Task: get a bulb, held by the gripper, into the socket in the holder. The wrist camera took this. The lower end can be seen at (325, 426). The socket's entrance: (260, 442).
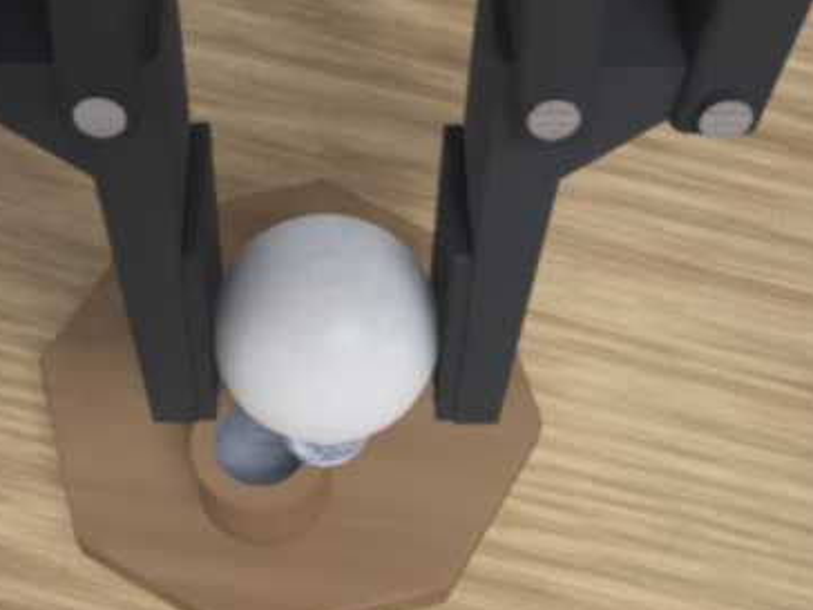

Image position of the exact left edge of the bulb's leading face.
(281, 428)
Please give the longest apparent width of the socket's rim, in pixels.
94
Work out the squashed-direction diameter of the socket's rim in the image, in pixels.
86
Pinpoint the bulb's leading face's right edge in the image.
(368, 424)
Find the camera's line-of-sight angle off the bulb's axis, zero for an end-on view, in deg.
24
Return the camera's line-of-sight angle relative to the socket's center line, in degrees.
24
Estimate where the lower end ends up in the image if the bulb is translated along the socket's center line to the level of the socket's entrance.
(325, 432)
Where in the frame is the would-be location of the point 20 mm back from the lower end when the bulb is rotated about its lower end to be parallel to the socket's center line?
(325, 358)
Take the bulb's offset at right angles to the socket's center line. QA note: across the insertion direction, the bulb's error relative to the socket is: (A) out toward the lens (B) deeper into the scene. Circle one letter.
B
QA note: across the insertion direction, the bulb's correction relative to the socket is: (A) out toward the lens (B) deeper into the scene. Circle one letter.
A
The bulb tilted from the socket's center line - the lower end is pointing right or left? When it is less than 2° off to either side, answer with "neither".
neither
